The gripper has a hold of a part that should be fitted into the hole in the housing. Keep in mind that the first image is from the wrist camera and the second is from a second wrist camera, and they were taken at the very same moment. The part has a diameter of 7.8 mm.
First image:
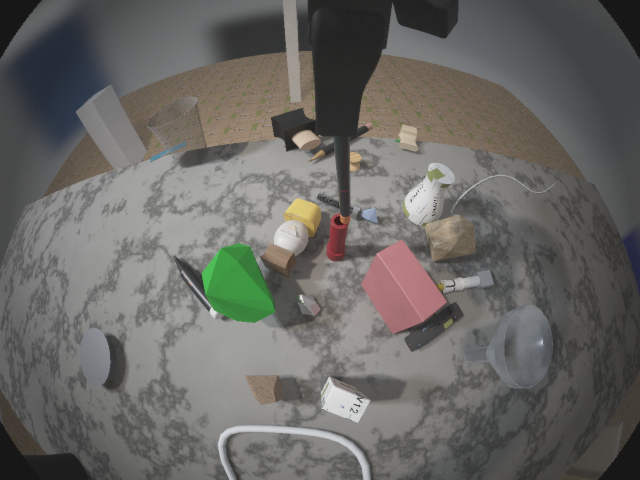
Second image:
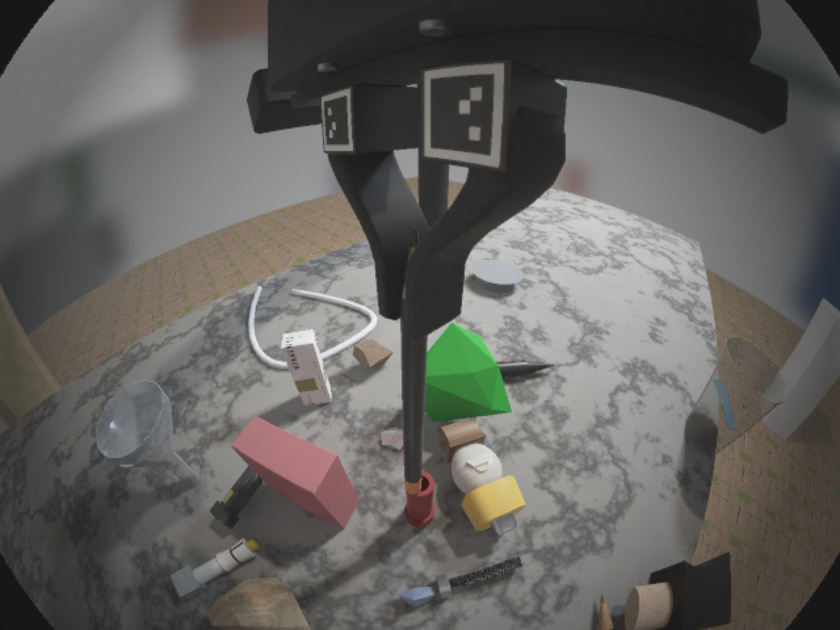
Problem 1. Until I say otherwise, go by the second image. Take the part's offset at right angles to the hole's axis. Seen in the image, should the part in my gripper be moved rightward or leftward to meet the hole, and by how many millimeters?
Rightward, 3.2 mm
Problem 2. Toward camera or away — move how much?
2.9 mm away from the camera.
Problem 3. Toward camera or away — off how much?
2.9 mm toward the camera.
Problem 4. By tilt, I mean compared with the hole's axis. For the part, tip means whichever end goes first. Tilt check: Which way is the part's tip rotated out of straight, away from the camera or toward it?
The tip is rotated 9° toward the camera.
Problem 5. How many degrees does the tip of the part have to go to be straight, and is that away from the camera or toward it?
9°, away from the camera
